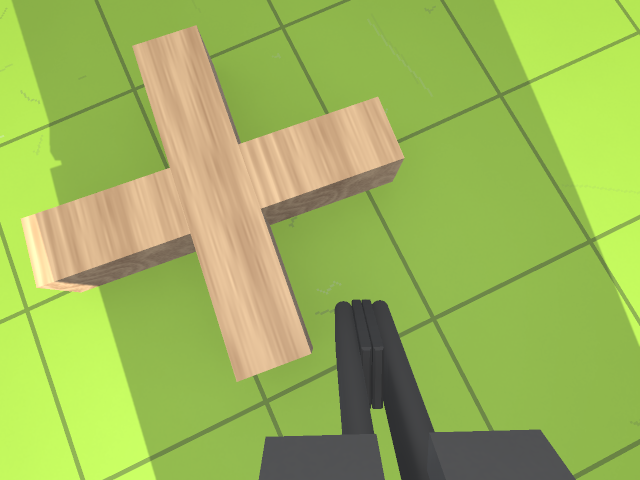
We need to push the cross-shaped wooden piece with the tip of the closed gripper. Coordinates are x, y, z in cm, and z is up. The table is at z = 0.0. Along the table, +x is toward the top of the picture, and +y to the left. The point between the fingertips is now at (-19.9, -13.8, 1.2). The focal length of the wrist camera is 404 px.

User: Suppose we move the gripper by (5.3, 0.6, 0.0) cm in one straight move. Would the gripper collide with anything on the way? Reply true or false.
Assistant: true

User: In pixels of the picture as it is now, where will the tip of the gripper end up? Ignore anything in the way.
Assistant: (337, 139)
